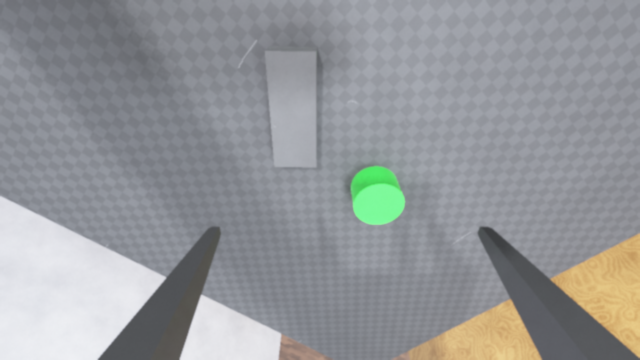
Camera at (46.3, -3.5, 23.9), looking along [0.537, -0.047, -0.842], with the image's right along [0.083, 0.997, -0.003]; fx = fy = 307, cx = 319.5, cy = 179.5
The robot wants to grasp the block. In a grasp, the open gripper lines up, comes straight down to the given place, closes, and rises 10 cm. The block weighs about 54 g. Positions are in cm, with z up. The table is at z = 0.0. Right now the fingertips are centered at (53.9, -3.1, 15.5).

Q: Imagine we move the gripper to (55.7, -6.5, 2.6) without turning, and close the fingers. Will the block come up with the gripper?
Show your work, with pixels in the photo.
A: Open fingertips: (230, 135) and (354, 135)
Their height above the table: 2.6 cm
Way in: clear.
Between the pads: nothing. They close 0.6 cm short of it.
Answer: No.

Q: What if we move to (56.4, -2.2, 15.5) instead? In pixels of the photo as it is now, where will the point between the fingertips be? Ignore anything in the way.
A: (373, 275)

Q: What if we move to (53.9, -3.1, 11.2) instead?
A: (342, 169)

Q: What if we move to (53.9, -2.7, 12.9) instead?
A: (353, 188)

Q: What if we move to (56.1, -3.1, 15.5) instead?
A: (351, 272)
